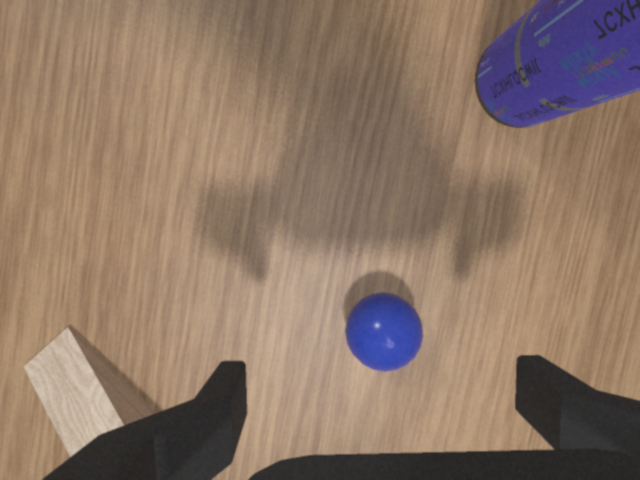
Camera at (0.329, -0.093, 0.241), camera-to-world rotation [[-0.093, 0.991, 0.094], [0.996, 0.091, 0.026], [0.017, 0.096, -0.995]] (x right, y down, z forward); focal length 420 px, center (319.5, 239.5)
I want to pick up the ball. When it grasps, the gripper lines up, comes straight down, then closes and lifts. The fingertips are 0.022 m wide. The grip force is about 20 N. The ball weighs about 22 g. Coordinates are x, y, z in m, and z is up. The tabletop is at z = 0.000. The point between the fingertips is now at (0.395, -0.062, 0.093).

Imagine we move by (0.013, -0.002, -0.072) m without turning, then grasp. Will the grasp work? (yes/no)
yes
